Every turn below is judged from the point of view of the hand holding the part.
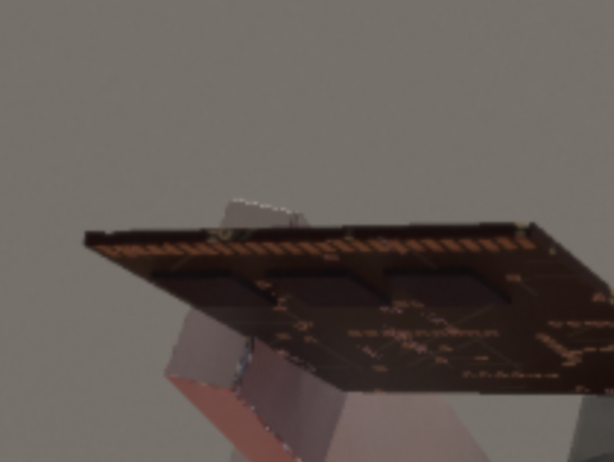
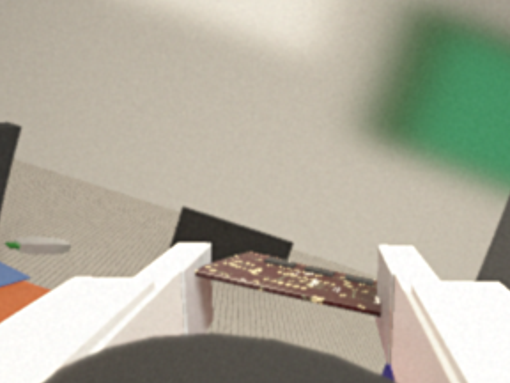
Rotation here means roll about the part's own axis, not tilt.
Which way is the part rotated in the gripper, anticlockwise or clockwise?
Clockwise
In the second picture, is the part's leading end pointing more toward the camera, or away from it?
Away
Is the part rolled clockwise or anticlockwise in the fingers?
Clockwise
